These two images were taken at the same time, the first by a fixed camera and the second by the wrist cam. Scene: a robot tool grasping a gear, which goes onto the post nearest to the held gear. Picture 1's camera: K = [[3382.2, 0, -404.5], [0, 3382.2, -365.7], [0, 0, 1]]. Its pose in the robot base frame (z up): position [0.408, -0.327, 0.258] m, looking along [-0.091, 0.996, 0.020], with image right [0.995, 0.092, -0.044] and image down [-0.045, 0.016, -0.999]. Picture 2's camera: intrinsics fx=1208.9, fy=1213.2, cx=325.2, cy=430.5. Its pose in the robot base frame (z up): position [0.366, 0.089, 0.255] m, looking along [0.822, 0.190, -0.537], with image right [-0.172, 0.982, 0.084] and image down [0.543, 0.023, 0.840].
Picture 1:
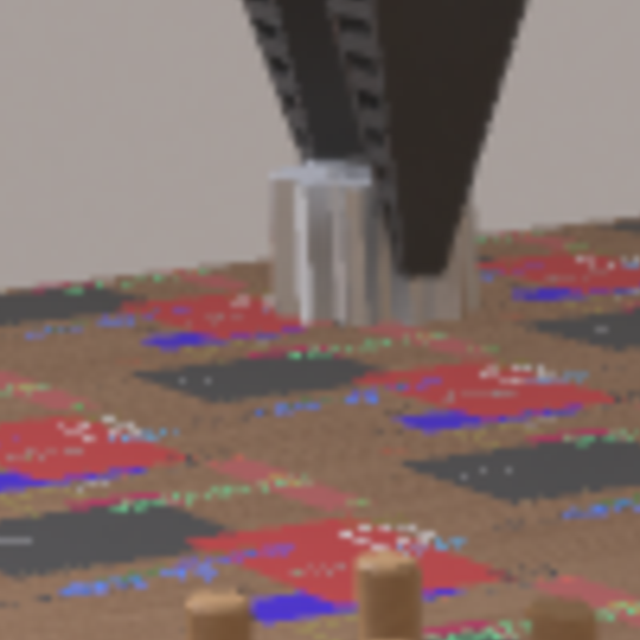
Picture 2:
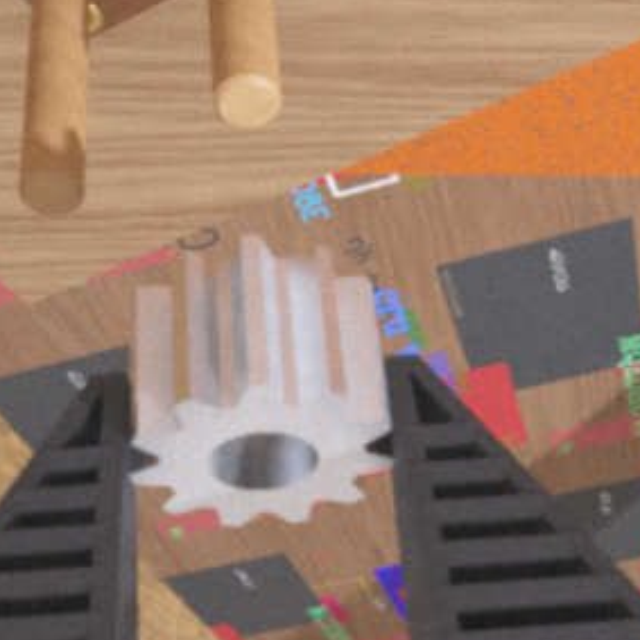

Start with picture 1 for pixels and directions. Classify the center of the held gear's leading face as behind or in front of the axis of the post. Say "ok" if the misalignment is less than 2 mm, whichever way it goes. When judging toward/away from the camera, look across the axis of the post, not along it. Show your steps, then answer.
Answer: Picture 1: leading end at (375,308), post at (387,558)
Picture 2: leading end at (253,319), post at (247,106)
Let g be the gap along the axis, d the offset away from picture 1's camera, and s the offset to the right in picture 1
s ≈ 0.0 mm
In picture 1 it looks 30.1 mm out along the axis: 0.97 g + 0.25 d = 30.1
In picture 2 it looks -0.9 mm across the axis (right is positive): 0.96 d - 0.29 s = -0.9
Solving: g = 31.3 mm, d = -0.9 mm
Answer: ok
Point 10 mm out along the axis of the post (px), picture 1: (383,478)
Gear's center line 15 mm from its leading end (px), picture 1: (369,188)
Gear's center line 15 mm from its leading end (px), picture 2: (261,444)
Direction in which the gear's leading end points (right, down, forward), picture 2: [-0.08, -0.84, 0.54]
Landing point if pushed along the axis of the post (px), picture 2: (239,105)
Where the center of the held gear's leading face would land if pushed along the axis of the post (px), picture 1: (387,560)
